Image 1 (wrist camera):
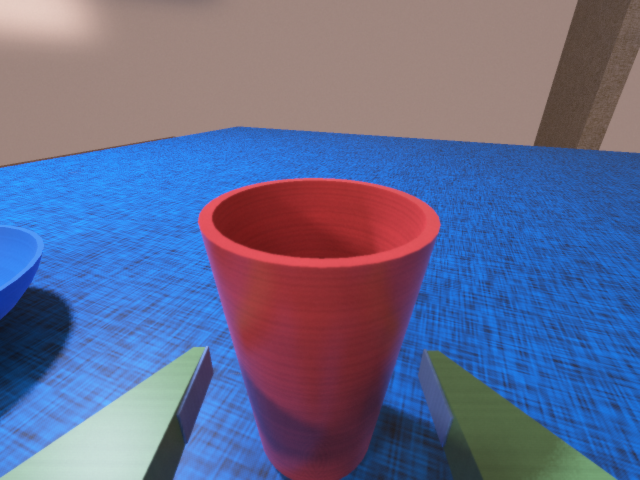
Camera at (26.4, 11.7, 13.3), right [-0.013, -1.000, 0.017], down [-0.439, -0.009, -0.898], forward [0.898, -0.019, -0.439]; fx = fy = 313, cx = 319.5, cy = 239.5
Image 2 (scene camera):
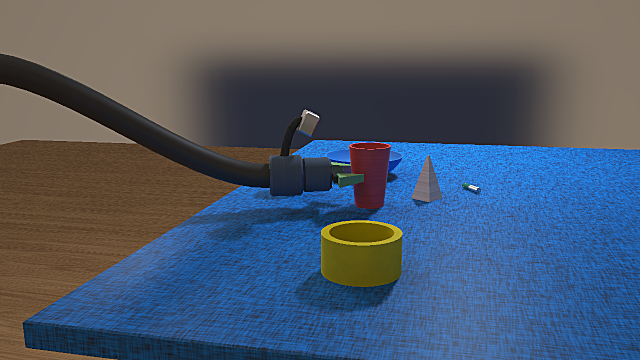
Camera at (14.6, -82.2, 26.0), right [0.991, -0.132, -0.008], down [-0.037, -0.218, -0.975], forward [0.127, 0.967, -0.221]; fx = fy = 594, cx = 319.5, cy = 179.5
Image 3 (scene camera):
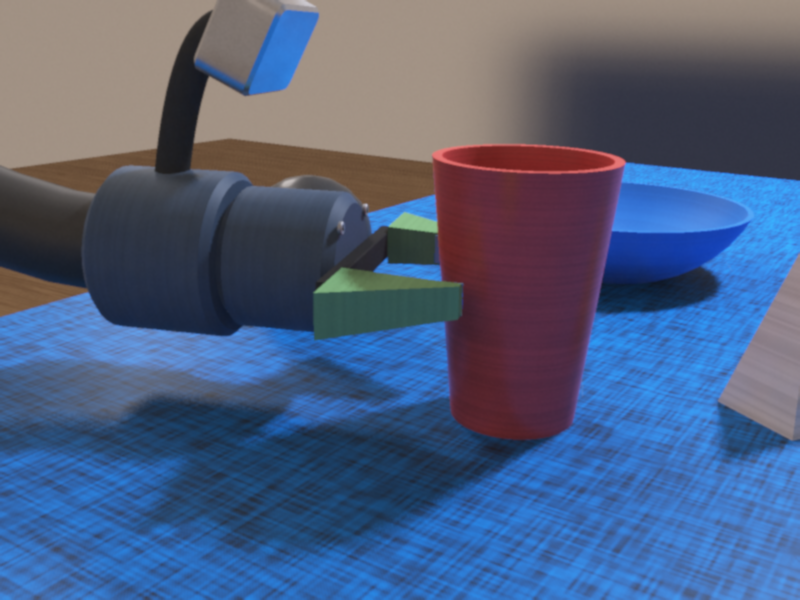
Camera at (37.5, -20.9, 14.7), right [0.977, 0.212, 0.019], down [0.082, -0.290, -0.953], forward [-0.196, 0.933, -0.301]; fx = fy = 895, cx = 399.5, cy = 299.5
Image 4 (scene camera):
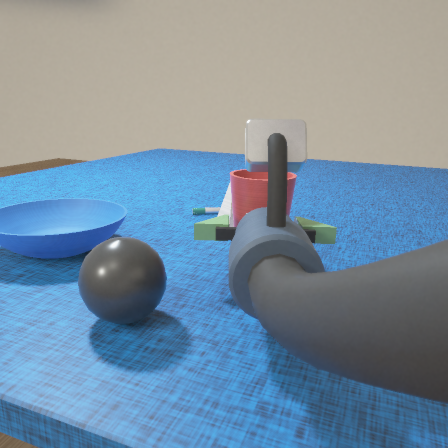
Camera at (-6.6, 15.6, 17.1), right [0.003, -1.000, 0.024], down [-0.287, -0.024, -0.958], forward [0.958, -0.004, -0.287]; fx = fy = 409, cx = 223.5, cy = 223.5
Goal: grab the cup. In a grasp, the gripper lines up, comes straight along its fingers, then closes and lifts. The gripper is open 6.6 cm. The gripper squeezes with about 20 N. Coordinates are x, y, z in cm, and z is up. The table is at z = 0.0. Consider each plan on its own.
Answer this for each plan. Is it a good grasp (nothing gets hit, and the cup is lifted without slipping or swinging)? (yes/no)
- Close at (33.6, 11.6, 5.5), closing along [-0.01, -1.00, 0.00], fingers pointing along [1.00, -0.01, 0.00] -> no
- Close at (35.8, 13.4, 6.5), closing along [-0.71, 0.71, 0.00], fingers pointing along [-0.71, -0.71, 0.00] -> no
